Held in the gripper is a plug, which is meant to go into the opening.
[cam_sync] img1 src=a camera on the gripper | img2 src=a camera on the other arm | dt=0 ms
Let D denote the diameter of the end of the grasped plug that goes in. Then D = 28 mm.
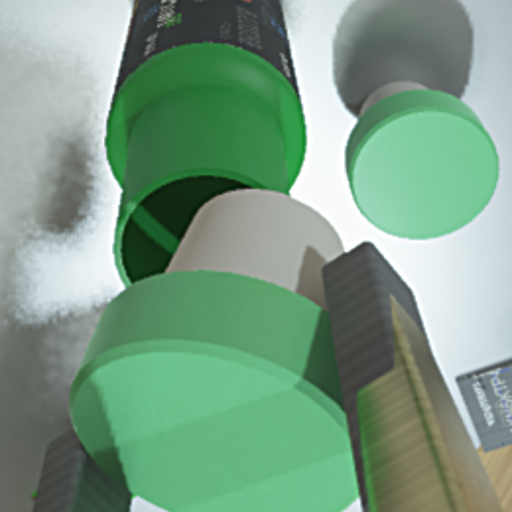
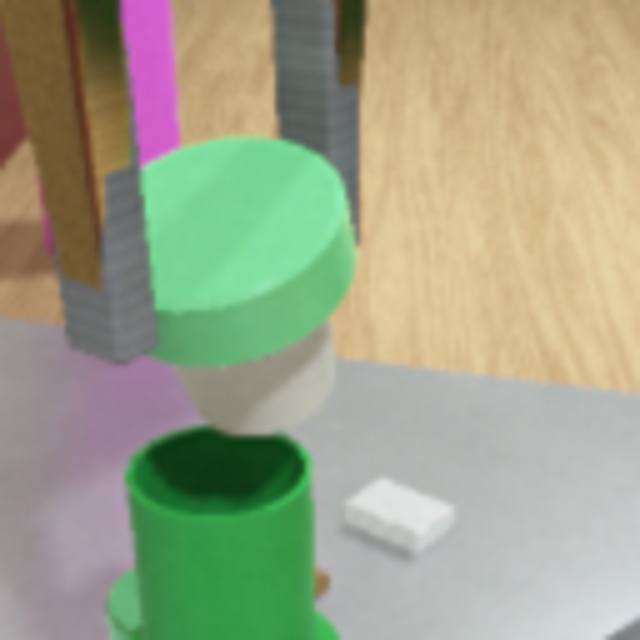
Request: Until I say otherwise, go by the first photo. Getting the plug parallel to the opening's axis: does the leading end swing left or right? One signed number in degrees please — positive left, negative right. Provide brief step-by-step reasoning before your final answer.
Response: Leading end at (267,248)
30 mm back along its center line: (222,413)
If it were straight, that would be at (279,376)
The difference has a component of 58.8 px left
At about 7.81 px/mm, that's 58.8 / 7.81 = 7.5 mm
Its back end leans asin(7.5 / 30) = 14° that way, so its leading end points right
Answer: 14
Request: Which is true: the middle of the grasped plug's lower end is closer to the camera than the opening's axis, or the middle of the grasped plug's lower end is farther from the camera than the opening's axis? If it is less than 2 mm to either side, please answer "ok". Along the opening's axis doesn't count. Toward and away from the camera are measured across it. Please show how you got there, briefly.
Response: The first photo: leading end at (267,248), opening at (205,250)
The second photo: leading end at (264,381), opening at (219,468)
Let g be the gap along the axis, d the offset away from the first photo's camera, and s the offset to the right in the first photo
s ≈ 9.9 mm
In the first photo it looks -0.4 mm out along the axis: 0.53 g + 0.85 d - 0.05 s = -0.4
In the second photo it looks 14.0 mm out along the axis: 0.86 g - 0.51 d + 0.1 s = 14.0
Solving: g = 11.1 mm, d = -6.8 mm
Answer: closer
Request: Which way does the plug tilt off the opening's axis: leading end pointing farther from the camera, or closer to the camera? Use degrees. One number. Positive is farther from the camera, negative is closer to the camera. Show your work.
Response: If it were straight, the plug would be seen about 32° from end-on
It's seen about 47° from end-on
Its back end leans 47 - 32 = 15° farther from the camera, so its leading end points closer to the camera
Answer: -15
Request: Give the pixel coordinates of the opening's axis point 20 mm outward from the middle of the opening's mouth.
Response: (204,323)
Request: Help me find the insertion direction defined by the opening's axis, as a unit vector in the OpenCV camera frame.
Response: [-0.01, -0.38, 0.93]
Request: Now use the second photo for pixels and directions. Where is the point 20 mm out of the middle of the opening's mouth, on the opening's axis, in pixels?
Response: (212,360)
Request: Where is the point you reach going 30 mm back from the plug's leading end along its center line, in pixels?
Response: (220,242)
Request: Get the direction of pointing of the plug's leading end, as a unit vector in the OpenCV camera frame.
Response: [0.18, 0.63, 0.75]
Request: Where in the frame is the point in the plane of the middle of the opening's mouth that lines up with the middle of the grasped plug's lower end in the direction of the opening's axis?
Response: (266,439)
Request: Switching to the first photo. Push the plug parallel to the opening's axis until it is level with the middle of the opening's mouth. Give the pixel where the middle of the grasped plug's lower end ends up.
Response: (263,211)
